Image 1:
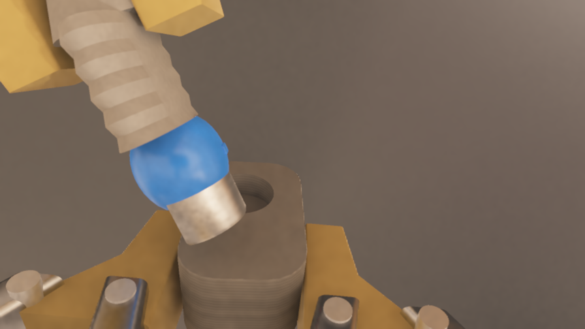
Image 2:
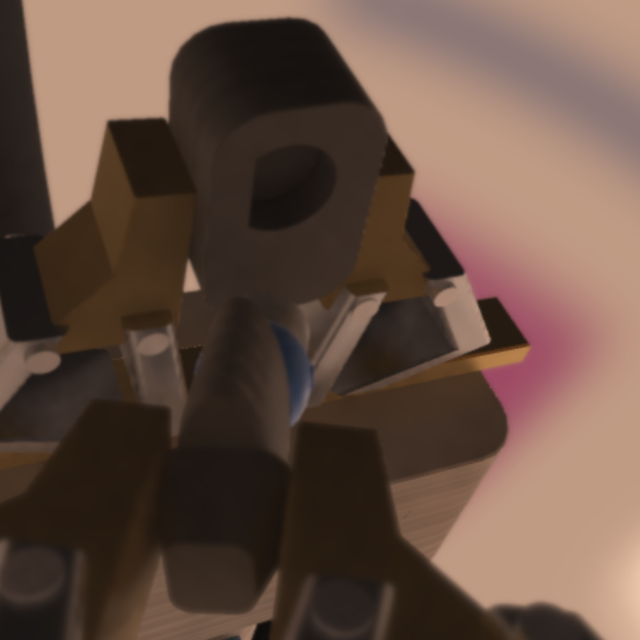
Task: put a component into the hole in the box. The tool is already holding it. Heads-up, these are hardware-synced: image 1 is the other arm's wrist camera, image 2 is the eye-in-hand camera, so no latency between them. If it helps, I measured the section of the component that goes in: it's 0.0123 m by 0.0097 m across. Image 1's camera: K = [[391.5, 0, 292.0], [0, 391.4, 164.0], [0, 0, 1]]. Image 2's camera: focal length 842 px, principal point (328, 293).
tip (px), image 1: (213, 224)
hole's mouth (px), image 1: (240, 192)
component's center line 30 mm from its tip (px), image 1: (123, 49)
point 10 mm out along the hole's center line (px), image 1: (241, 152)
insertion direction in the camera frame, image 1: [-0.08, 0.84, 0.54]
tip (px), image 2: (264, 328)
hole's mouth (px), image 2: (284, 189)
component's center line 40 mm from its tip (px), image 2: (214, 560)
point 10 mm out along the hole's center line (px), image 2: (313, 245)
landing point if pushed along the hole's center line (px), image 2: (248, 292)
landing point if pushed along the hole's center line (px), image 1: (214, 254)
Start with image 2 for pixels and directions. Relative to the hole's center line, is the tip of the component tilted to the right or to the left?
right
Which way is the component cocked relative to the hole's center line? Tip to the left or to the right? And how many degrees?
right, 17.4 degrees
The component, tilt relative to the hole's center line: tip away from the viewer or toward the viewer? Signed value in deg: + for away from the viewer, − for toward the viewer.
+27.5
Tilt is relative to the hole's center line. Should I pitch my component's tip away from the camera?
No.
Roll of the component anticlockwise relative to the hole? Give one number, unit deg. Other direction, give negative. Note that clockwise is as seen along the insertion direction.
+6.5
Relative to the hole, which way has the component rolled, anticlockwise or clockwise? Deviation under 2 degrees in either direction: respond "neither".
anticlockwise
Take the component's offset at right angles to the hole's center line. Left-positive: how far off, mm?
10.1 mm
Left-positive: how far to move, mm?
-10.1 mm
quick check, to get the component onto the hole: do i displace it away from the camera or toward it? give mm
toward the camera, 15.7 mm
